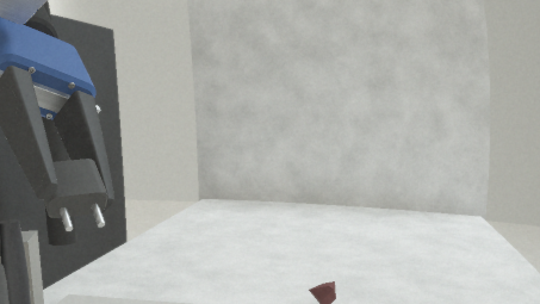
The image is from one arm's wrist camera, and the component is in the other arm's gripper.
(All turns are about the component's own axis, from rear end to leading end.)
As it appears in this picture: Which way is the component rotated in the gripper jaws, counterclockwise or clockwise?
counterclockwise
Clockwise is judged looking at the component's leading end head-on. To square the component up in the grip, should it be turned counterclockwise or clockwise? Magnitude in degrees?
clockwise, 27 deg
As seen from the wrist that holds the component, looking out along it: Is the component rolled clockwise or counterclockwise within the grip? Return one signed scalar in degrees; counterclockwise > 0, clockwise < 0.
-27
